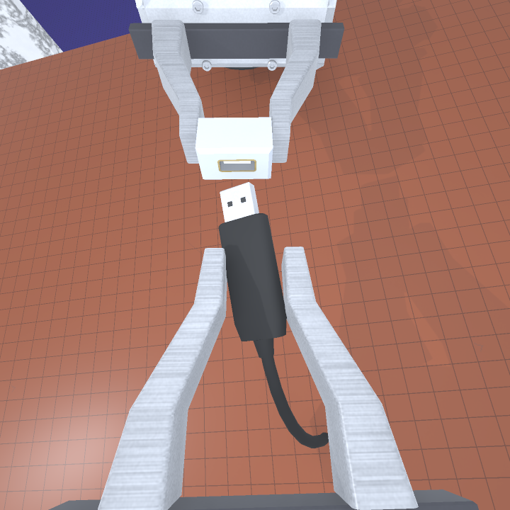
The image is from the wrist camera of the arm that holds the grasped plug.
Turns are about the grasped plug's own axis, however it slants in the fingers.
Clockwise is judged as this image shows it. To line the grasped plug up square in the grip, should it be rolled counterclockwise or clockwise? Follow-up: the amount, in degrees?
Clockwise, 24°
